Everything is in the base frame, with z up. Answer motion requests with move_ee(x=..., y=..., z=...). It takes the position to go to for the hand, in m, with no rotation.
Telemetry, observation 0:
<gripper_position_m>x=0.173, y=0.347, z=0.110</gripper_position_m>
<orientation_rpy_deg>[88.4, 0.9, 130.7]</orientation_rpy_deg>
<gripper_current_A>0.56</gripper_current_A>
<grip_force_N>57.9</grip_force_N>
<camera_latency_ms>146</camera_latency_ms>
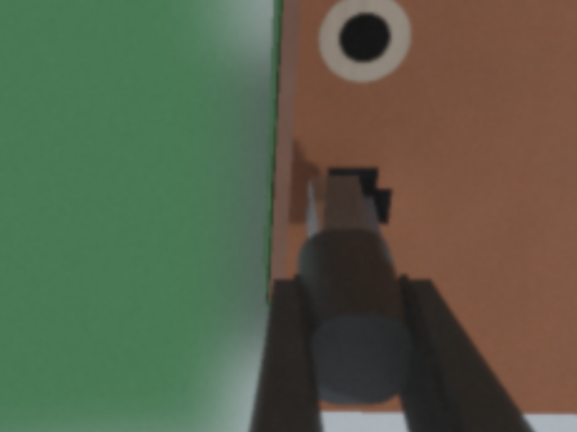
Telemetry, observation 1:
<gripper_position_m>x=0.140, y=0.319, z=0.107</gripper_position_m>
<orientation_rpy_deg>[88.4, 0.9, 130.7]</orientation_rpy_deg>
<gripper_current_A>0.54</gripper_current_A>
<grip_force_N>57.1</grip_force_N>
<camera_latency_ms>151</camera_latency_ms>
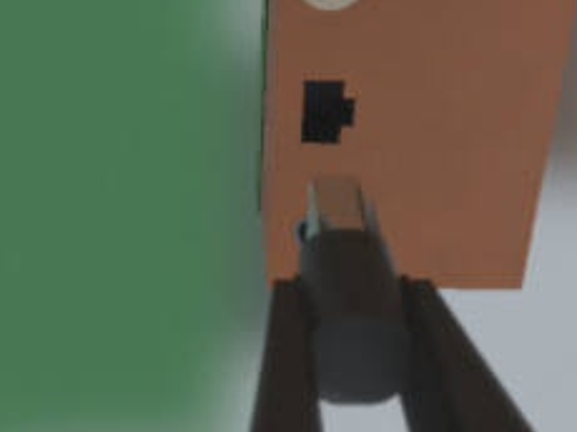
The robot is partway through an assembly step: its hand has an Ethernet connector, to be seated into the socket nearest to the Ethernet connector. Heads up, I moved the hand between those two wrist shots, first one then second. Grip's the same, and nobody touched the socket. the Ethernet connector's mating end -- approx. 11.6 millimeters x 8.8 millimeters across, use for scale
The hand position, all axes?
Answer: x=0.140, y=0.319, z=0.107
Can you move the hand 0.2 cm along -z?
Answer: move_ee(x=0.140, y=0.319, z=0.105)
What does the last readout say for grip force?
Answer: 57.1 N
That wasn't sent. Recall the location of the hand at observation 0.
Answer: x=0.173, y=0.347, z=0.110
